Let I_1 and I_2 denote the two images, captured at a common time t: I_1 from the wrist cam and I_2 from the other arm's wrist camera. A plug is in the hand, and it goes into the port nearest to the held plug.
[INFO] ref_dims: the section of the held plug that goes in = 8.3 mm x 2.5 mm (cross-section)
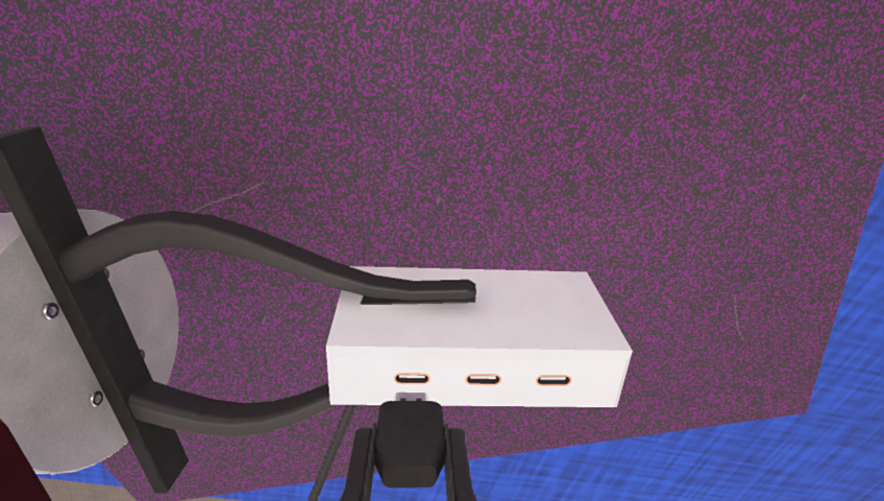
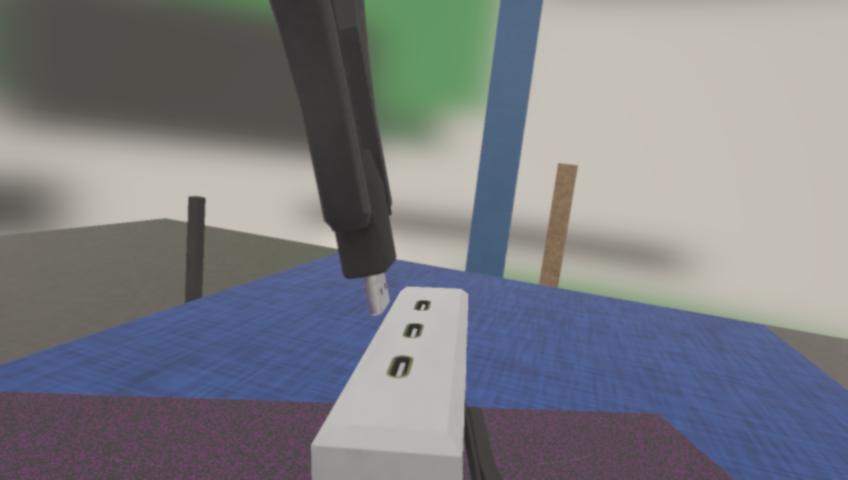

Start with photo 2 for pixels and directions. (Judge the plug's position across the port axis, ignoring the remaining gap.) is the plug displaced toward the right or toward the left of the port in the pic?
toward the left
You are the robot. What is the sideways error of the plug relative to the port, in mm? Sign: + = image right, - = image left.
-3.6 mm
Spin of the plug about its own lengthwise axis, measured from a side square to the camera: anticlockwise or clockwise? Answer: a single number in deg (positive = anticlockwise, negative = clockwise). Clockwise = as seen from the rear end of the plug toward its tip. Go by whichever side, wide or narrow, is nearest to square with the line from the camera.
-14
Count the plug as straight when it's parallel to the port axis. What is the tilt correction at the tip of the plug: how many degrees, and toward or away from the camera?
2° away from the camera
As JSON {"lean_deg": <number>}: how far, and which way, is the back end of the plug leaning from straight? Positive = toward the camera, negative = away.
{"lean_deg": -2}
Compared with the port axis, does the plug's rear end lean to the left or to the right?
Left
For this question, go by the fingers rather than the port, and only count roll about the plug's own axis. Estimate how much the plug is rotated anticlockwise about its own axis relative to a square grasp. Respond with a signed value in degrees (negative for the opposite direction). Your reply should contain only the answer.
0
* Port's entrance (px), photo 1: x=412, y=378
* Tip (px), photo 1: x=411, y=396
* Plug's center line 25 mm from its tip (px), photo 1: x=409, y=469
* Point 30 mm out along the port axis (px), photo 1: x=409, y=478
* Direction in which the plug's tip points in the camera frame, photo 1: [-0.05, -0.28, 0.96]
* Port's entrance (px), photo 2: x=400, y=366
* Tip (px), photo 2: x=379, y=308
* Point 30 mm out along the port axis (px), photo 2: x=402, y=193
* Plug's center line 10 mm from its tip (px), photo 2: x=368, y=251
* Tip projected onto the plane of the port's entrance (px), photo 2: x=379, y=365
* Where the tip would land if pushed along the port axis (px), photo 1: x=412, y=367
